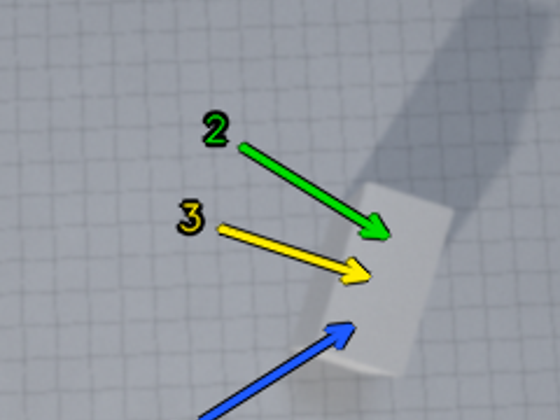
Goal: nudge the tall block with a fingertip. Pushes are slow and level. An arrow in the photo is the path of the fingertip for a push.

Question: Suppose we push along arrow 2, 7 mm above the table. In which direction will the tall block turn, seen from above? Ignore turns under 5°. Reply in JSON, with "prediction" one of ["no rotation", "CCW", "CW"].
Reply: {"prediction": "CW"}
